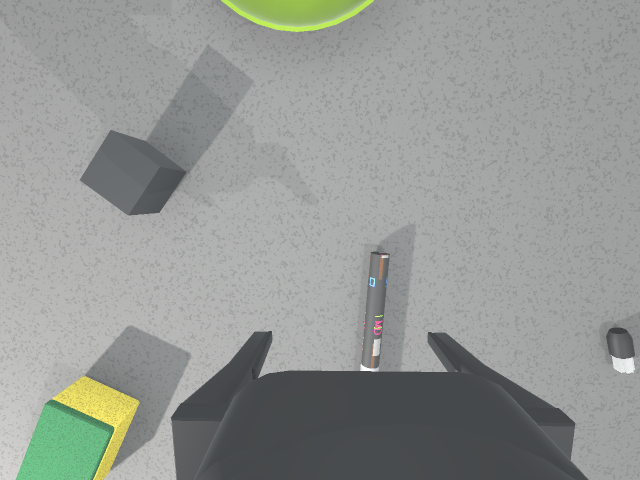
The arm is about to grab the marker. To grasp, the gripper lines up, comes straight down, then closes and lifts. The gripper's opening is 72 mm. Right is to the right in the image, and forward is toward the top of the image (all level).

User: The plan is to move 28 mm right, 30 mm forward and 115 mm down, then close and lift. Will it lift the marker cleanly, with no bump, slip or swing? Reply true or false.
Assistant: false

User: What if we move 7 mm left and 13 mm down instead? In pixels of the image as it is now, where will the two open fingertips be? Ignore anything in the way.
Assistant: (263, 323) and (404, 324)

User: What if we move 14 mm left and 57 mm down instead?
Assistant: (267, 295) and (376, 295)

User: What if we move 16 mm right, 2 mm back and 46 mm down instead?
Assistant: (312, 304) and (428, 305)
